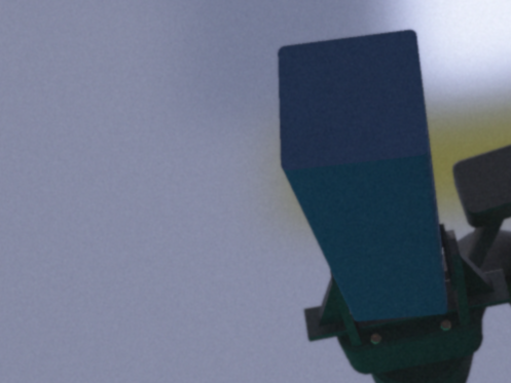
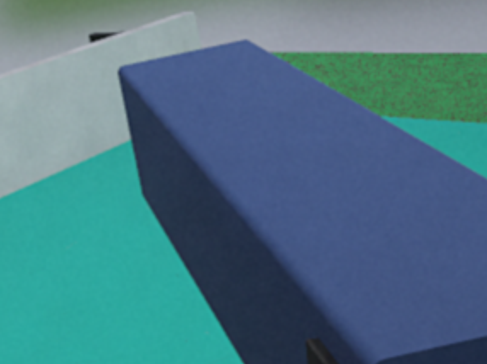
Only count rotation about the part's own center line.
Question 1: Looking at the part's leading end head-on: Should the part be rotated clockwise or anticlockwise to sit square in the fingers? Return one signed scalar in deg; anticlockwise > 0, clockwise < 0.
6
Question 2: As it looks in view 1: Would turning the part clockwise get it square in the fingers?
No
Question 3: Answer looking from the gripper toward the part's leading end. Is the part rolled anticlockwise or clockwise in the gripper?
Anticlockwise
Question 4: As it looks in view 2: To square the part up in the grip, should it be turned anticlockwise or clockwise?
Clockwise
